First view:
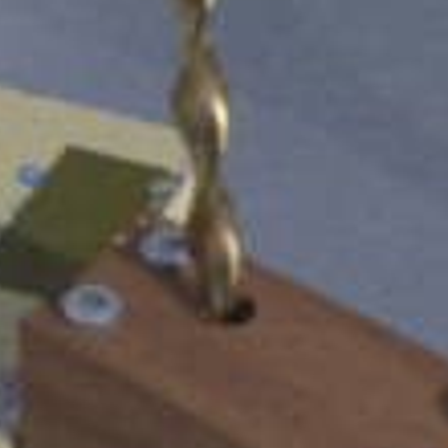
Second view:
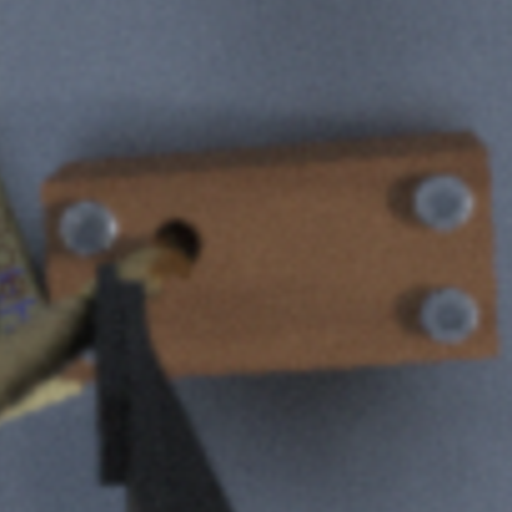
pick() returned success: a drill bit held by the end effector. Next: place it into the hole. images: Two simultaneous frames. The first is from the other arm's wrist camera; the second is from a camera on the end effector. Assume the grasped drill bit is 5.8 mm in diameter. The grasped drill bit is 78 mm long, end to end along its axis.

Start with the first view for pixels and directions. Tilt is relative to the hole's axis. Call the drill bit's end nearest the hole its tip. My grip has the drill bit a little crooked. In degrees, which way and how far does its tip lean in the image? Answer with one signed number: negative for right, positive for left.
-7.1°
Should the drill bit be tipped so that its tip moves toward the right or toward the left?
Its tip should move toward the left.
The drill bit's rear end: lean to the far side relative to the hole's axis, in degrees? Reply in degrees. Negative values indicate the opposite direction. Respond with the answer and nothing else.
+6.0
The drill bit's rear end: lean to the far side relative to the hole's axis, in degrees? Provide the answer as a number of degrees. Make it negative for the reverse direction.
+6.0
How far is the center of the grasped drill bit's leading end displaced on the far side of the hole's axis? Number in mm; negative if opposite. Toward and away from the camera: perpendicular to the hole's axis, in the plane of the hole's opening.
-1.1
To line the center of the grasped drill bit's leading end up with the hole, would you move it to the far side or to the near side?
Far side
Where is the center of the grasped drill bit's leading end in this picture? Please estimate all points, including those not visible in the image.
(218, 310)
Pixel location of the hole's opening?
(227, 308)
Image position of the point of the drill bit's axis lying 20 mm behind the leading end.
(202, 134)
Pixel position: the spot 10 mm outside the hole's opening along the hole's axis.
(231, 228)
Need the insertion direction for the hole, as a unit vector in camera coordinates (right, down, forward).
[-0.02, 0.66, 0.75]
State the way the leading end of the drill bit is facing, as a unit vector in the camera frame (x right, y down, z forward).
[0.10, 0.74, 0.67]
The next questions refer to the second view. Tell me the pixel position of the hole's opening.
(176, 244)
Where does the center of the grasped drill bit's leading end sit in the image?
(175, 257)
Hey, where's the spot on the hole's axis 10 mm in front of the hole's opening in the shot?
(169, 258)
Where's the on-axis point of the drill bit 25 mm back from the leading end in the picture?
(120, 294)
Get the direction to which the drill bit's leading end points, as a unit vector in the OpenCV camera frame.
[0.30, -0.19, 0.94]
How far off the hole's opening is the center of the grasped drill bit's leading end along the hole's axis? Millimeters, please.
0.4 mm
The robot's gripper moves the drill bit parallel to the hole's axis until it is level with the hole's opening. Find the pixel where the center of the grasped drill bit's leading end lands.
(176, 256)
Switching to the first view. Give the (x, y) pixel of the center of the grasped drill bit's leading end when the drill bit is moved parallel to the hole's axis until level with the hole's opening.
(218, 314)
